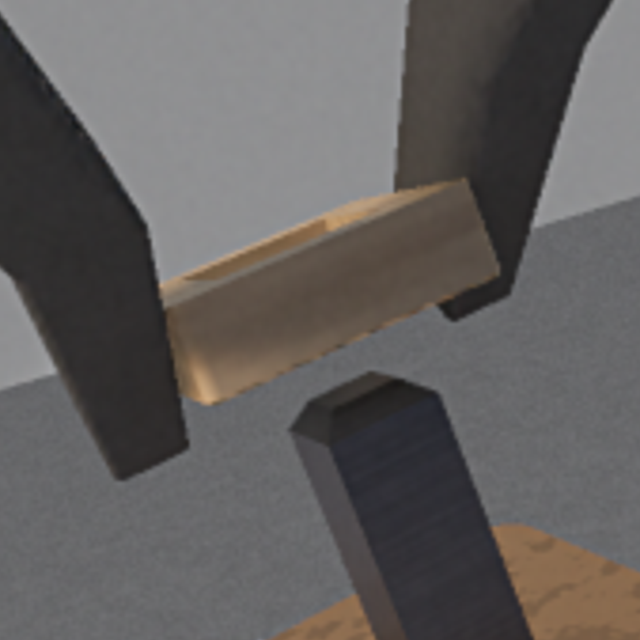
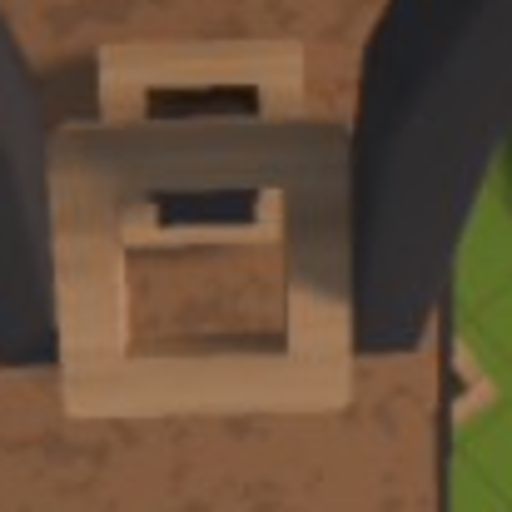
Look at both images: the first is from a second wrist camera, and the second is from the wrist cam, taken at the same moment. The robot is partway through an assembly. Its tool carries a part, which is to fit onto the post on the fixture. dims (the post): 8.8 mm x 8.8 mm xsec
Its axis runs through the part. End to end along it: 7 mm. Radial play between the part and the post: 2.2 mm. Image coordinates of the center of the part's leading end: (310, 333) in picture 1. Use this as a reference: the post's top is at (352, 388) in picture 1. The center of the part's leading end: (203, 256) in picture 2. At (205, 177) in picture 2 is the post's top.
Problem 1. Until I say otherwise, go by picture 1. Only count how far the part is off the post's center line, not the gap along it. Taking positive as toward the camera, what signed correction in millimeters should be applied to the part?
+6.0 mm
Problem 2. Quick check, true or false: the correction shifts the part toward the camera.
True
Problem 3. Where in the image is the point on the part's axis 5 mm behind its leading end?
(285, 271)
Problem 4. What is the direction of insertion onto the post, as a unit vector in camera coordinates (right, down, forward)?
[0.37, 0.91, 0.21]
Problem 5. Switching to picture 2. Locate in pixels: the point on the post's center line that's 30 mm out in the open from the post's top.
(209, 233)
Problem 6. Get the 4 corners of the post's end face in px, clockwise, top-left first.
(173, 147), (235, 146), (237, 207), (176, 209)
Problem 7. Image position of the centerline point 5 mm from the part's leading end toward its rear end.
(202, 269)
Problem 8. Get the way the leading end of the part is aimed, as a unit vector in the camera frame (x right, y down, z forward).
[-0.01, -0.28, 0.96]
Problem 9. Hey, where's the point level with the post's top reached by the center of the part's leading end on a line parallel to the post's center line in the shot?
(202, 249)
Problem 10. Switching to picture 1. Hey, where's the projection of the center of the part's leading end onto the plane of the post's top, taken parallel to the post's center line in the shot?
(328, 378)
